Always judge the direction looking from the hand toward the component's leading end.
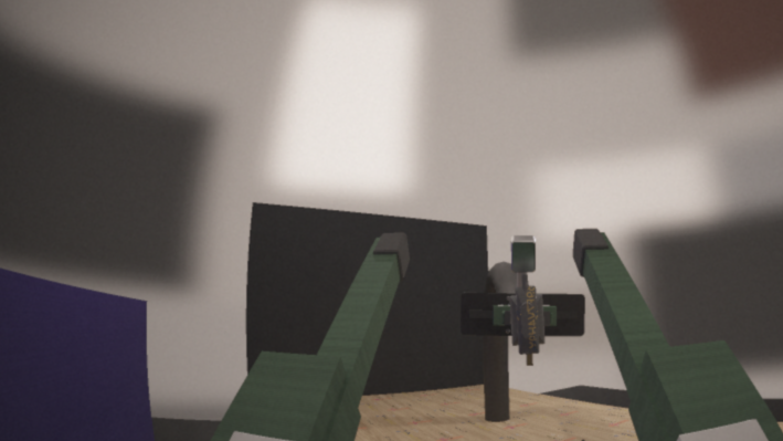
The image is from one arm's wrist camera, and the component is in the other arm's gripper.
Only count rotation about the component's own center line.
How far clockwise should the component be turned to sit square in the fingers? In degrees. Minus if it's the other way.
-4
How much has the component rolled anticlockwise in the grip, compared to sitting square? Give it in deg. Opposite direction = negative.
-4
